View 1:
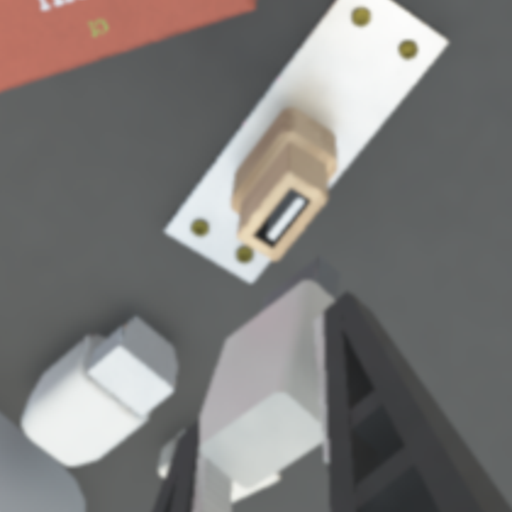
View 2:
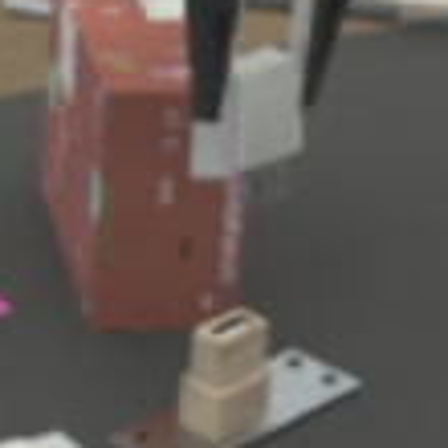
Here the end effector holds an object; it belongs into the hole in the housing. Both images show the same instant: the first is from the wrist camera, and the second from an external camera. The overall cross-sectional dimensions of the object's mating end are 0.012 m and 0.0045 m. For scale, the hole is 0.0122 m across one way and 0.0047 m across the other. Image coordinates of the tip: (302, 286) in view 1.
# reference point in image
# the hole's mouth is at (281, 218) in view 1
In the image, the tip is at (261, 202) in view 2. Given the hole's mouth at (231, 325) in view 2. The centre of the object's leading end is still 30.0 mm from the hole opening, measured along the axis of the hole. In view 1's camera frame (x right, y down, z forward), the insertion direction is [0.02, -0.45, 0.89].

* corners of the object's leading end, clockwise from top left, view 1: (264, 297), (320, 254), (341, 274), (284, 316)
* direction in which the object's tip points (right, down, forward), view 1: [0.15, -0.46, 0.88]
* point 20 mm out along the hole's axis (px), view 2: (238, 249)
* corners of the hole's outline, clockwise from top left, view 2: (206, 329), (241, 313), (256, 321), (221, 337)
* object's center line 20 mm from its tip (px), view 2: (257, 122)
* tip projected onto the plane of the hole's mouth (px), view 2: (250, 317)
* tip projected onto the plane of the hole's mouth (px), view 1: (303, 193)
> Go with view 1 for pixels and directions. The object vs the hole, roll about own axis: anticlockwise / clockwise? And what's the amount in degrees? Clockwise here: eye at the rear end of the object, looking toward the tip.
10° clockwise
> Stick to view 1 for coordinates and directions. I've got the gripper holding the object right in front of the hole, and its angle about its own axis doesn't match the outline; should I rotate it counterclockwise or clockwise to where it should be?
Rotate it 10° counterclockwise.
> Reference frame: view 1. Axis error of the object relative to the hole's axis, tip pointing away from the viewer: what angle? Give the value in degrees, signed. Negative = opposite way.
-1
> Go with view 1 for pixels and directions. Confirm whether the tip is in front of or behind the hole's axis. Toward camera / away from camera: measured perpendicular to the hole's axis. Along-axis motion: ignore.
in front
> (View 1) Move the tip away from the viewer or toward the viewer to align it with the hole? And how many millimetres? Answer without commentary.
5.1 mm away
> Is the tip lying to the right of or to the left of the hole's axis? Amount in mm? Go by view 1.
3.8 mm right
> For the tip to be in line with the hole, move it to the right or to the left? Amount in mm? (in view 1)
3.8 mm left
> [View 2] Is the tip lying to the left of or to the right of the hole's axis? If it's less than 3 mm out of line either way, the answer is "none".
right
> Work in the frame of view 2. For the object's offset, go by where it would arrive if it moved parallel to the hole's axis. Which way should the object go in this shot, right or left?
It should go left.
